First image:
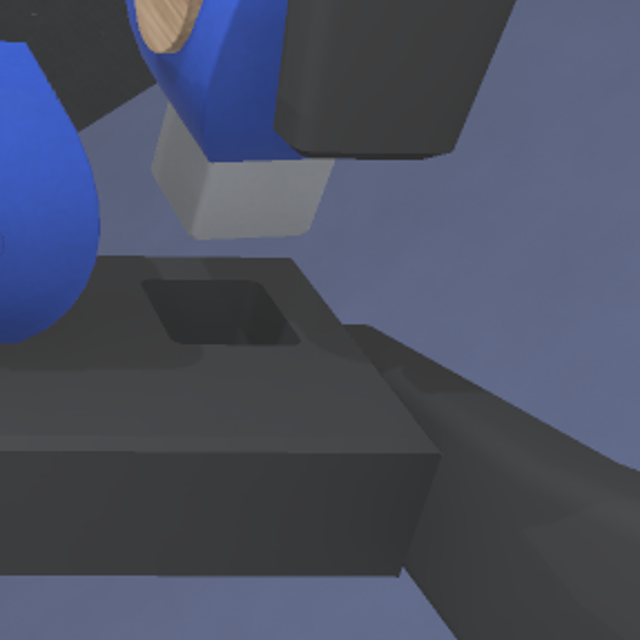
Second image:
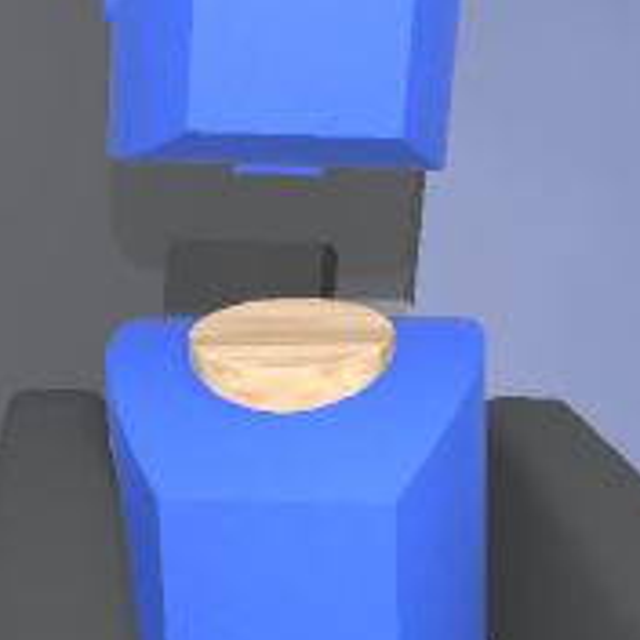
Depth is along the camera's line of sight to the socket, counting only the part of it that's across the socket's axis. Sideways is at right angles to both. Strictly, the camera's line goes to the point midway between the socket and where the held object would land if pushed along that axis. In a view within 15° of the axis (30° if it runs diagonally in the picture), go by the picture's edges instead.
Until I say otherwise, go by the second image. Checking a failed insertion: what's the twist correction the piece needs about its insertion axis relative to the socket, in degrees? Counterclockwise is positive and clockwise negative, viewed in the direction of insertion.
-5.7°
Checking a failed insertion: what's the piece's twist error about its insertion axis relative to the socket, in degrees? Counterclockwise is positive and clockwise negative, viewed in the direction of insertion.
5.7°
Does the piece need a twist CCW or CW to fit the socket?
It needs a 5.7° twist CW.
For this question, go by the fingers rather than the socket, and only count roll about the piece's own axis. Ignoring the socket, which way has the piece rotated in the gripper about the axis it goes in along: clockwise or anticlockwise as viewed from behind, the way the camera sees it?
anticlockwise
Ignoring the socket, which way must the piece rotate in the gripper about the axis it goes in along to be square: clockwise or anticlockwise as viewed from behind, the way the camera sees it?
clockwise
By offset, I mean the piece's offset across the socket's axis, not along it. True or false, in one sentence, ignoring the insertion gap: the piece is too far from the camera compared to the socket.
True, it is too far from the camera.
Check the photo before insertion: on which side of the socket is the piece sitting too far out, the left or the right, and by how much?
The right, 5.1 mm
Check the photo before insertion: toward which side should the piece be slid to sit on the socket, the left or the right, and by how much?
The left, 5.1 mm
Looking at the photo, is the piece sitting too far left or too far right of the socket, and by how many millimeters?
Too far right, 5.1 mm
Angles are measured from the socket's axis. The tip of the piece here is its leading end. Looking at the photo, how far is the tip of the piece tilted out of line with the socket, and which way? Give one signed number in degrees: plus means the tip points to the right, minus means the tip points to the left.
9.7°
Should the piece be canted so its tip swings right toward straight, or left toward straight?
Left
